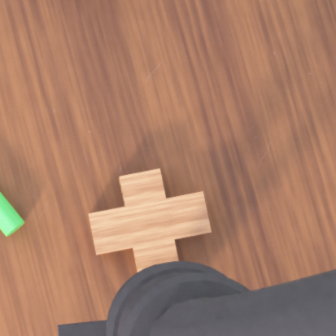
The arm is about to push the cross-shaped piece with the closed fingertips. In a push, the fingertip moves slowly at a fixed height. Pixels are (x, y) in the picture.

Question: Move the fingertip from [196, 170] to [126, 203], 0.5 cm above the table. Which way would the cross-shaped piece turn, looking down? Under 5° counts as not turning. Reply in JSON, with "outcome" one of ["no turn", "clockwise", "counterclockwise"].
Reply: {"outcome": "counterclockwise"}
